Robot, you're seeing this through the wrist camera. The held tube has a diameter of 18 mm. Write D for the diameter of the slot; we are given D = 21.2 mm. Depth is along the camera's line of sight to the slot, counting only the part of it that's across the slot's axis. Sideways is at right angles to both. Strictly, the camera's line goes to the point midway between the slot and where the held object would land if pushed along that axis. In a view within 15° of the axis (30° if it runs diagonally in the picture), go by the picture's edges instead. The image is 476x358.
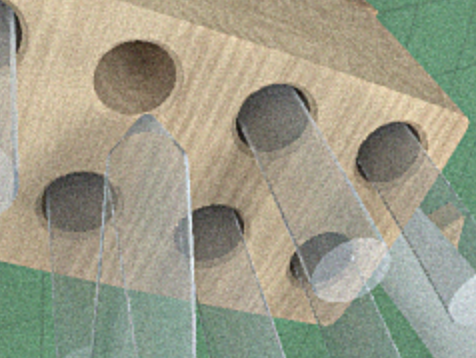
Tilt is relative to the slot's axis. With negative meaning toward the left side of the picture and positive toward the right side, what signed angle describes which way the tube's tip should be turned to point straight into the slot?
-9°
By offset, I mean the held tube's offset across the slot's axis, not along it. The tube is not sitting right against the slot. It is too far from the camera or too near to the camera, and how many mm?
Too far from the camera, by 2.3 mm.
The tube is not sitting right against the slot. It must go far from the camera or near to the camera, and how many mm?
Near to the camera, by 2.3 mm.
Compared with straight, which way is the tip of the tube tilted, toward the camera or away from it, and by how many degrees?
Toward the camera, 2°
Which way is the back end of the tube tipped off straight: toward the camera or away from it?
The back end is tipped away from the camera.
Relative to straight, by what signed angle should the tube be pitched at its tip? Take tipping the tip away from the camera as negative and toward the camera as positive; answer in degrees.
-2°
